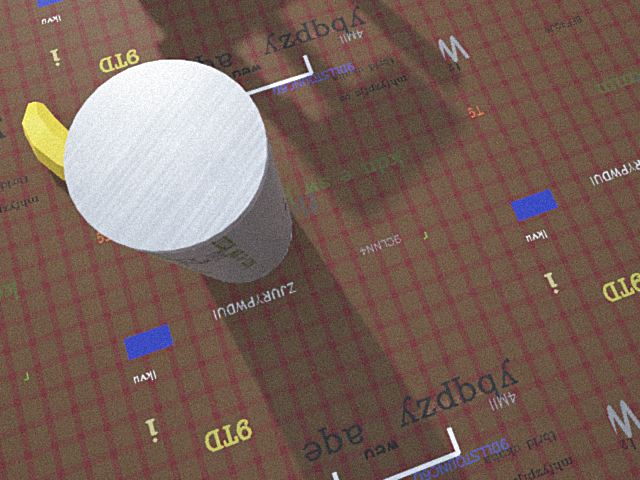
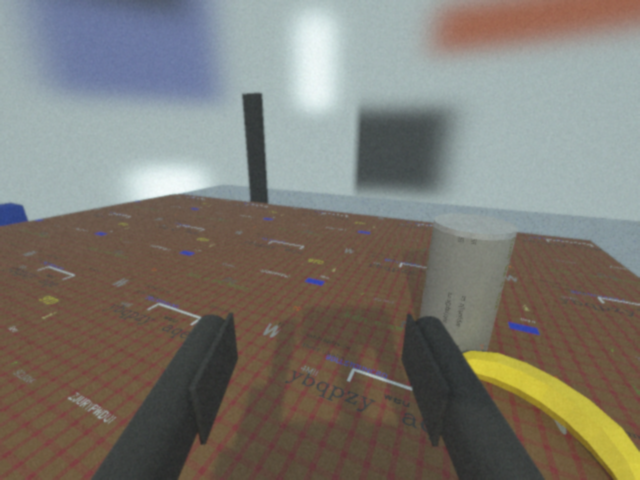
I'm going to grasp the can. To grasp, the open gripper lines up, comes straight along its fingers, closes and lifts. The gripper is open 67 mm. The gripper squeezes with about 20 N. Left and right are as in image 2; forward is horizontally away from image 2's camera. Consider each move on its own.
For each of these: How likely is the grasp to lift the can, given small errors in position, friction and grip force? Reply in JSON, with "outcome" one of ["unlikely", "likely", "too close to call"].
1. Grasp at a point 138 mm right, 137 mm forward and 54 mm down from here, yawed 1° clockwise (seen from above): {"outcome": "too close to call"}
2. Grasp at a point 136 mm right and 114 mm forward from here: {"outcome": "unlikely"}
